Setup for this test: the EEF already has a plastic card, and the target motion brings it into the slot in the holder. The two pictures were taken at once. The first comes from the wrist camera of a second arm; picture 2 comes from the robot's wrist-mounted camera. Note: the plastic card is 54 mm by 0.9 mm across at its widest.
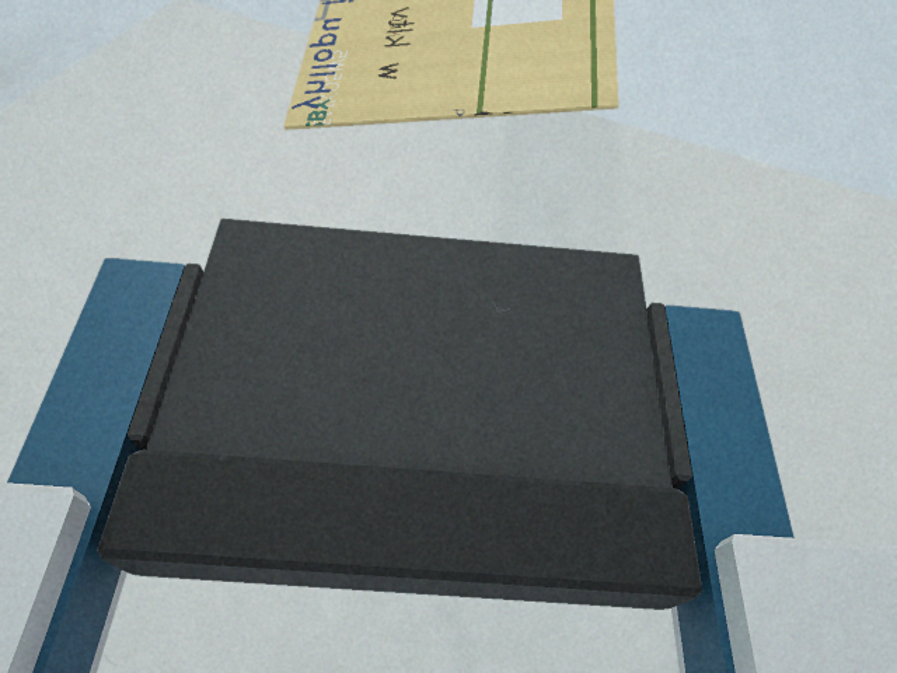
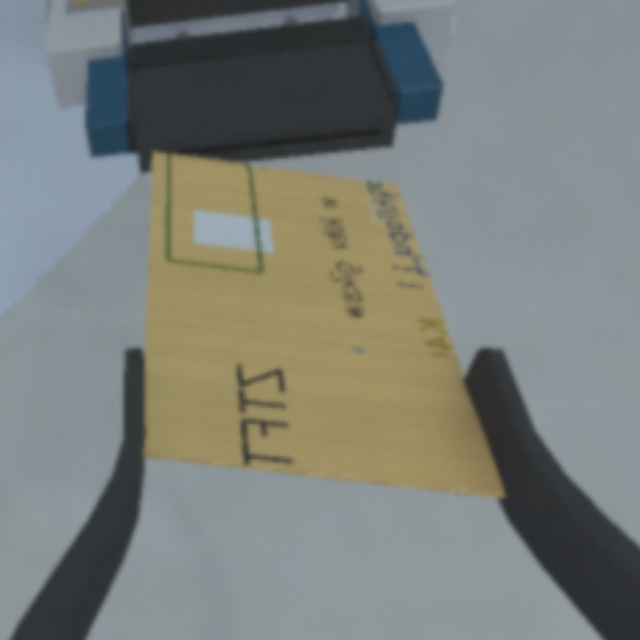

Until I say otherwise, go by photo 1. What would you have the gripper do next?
Tilt the plastic card's tail end 2.2 degrees left and 4.9 degrees farther from the camera, pivoting on its tip. Twist it 13.8 degrees counterclockwise, as seen from its tail end. Move the plastic card 0.79 cm farther from the camera. Then slide it straight in.
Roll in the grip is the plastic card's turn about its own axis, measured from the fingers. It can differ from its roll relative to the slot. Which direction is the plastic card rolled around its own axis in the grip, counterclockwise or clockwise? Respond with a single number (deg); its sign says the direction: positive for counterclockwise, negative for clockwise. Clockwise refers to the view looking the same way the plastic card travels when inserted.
-6.7
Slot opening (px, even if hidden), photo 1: [431, 254]
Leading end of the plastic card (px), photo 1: [442, 118]
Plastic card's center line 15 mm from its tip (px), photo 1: [451, 54]
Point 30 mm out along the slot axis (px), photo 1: [441, 122]
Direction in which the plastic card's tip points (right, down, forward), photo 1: [-0.09, 0.89, -0.45]
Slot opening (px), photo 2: [264, 145]
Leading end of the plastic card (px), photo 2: [275, 169]
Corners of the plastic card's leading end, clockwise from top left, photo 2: [159, 152], [391, 183], [389, 186], [159, 156]
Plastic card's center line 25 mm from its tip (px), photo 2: [286, 235]
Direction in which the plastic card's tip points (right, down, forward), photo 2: [0.05, -0.71, 0.70]
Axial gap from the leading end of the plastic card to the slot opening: 2.12 cm
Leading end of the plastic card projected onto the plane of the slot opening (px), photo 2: [264, 116]
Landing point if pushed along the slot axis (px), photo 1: [434, 219]
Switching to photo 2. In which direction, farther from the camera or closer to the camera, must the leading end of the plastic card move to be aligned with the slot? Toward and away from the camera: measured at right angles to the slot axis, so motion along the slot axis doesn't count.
Farther
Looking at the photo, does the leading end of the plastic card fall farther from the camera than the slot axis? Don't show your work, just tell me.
No
